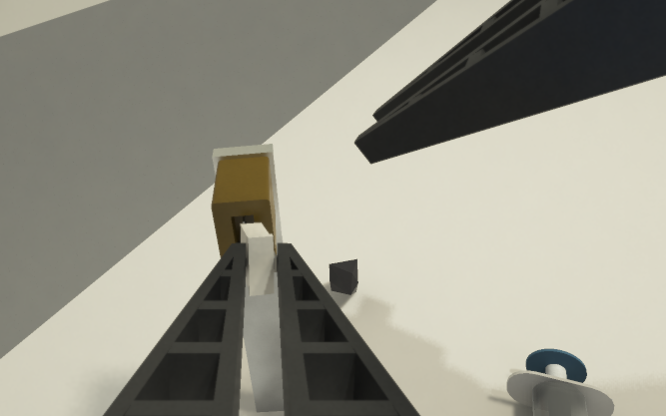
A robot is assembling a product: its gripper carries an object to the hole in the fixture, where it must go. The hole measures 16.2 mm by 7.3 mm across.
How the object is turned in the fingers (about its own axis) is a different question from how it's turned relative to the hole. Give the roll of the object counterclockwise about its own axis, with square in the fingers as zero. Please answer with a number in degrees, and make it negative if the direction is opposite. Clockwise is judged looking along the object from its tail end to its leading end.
1

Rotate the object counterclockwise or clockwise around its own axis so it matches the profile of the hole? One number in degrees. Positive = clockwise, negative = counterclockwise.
-7

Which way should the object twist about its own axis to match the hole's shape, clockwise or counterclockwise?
counterclockwise

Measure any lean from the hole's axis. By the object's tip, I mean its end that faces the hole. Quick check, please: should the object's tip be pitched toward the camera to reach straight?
Yes

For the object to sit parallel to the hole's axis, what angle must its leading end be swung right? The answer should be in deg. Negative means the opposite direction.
10

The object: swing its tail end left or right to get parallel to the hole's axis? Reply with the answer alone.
left

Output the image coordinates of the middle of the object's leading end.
(251, 246)

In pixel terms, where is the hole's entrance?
(245, 235)

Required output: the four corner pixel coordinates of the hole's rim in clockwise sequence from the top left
(230, 216), (253, 215), (258, 253), (237, 255)

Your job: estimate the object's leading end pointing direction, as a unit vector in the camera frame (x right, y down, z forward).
[-0.18, -0.10, 0.98]

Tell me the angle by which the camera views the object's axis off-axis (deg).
20 degrees

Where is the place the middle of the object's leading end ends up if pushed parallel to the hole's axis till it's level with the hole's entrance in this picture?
(251, 235)

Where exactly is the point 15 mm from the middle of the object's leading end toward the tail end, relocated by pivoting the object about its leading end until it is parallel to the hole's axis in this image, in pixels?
(250, 281)
